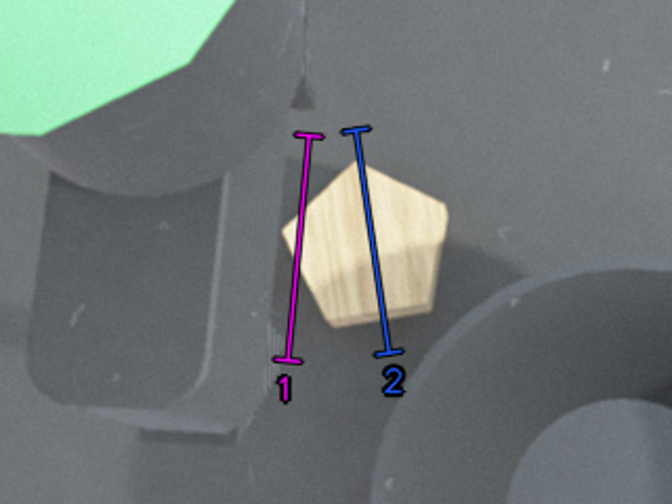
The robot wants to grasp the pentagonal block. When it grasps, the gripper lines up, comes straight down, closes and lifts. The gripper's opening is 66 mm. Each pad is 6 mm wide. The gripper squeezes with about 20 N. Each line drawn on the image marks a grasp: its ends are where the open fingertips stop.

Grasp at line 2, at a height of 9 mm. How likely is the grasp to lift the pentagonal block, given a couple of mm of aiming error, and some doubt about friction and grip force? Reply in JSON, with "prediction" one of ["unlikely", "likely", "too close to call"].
{"prediction": "likely"}
